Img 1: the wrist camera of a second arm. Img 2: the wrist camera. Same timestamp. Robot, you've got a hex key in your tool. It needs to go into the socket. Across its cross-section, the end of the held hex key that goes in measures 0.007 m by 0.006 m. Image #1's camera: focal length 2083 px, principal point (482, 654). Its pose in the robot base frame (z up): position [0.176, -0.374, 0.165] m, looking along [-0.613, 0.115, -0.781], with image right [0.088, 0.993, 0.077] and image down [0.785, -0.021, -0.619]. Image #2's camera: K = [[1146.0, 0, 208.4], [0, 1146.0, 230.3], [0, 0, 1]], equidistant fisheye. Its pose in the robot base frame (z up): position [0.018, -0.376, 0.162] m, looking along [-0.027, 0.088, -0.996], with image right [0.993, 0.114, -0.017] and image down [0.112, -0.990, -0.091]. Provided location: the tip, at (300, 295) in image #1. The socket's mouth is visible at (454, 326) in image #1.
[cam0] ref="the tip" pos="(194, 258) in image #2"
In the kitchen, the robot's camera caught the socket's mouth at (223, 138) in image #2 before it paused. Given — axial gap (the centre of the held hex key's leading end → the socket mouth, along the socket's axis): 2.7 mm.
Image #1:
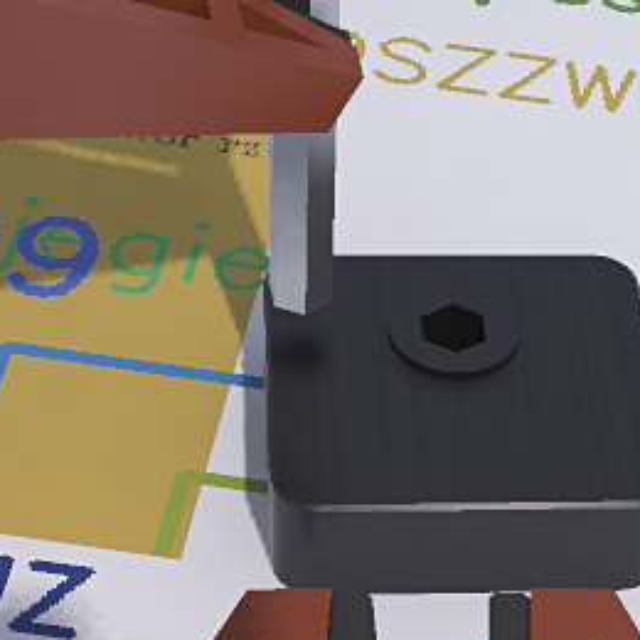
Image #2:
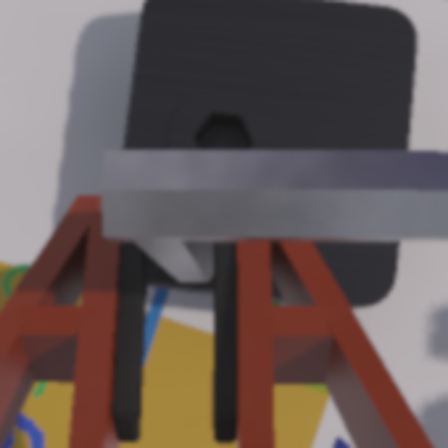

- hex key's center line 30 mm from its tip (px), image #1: (303, 49)
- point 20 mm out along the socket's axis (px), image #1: (467, 174)
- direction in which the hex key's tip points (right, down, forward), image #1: [-0.08, 0.63, 0.77]
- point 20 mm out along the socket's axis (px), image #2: (222, 108)
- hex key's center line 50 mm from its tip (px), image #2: (169, 217)
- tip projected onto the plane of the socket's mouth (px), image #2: (195, 260)
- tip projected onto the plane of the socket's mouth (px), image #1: (300, 314)
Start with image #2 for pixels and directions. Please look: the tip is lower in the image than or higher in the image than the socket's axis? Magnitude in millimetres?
lower, 15.8 mm
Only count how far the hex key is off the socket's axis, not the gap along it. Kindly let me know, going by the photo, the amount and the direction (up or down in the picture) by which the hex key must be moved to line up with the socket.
Up, 15.8 mm
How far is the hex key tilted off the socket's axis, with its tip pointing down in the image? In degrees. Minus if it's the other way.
0
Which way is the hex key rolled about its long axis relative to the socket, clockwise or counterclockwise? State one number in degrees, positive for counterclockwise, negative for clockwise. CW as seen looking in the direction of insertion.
+6
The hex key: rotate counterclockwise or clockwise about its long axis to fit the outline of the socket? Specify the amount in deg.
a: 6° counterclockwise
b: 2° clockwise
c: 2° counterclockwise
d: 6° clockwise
d
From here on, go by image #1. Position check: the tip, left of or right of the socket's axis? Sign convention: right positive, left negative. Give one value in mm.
-16.2
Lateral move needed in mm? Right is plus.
16.2 mm
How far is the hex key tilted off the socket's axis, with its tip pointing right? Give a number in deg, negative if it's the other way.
0
